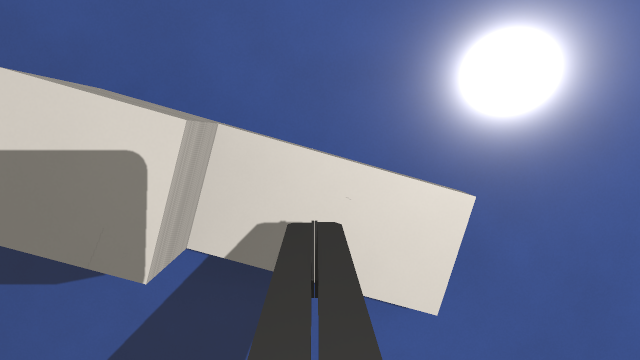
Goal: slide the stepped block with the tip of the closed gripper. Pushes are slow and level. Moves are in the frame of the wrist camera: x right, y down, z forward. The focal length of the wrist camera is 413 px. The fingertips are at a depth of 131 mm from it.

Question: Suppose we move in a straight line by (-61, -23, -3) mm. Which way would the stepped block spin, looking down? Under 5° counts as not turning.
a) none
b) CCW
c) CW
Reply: a

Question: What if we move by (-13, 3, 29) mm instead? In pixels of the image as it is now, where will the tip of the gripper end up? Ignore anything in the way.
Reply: (281, 229)
